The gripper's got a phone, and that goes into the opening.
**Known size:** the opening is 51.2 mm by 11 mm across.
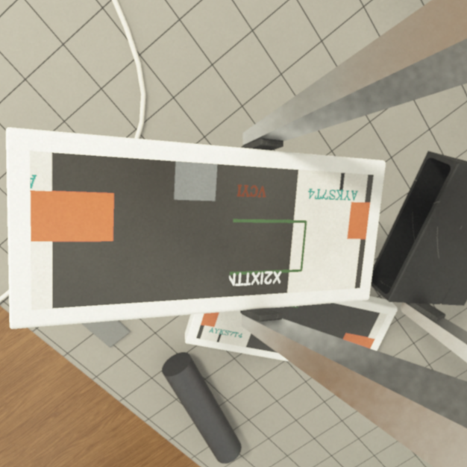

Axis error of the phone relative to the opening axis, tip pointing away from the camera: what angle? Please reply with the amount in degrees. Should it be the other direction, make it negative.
-0.2
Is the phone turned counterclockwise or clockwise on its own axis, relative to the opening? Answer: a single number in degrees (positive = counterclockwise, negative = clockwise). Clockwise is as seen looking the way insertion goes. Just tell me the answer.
+17.4
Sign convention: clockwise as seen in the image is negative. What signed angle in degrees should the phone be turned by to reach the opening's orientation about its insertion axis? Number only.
-17.4
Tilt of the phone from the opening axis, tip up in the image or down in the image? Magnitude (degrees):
Up, 6.1 deg
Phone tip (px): [367, 230]
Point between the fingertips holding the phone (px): [250, 230]
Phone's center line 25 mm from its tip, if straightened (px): [311, 222]
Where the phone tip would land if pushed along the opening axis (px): [391, 233]
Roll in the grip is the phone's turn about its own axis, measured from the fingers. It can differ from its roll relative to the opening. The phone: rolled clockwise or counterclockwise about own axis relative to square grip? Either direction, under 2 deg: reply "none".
Clockwise
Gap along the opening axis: 11.6 mm
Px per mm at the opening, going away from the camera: 2.2
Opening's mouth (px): [407, 228]
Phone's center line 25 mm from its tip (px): [310, 230]
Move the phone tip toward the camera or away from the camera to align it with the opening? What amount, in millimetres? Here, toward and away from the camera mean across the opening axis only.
Toward, 6.9 mm
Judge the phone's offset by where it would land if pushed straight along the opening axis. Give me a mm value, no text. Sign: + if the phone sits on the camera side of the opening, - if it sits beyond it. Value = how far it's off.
-6.9
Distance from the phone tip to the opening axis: 7.5 mm
